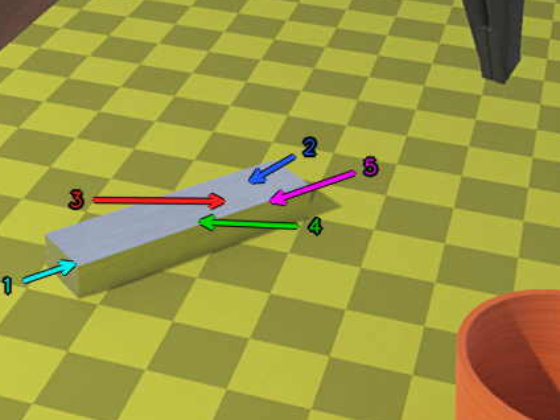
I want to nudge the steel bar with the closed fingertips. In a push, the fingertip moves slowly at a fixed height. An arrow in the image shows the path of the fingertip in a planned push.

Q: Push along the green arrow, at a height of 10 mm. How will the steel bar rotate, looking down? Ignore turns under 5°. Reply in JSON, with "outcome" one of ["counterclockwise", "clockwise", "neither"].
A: {"outcome": "counterclockwise"}
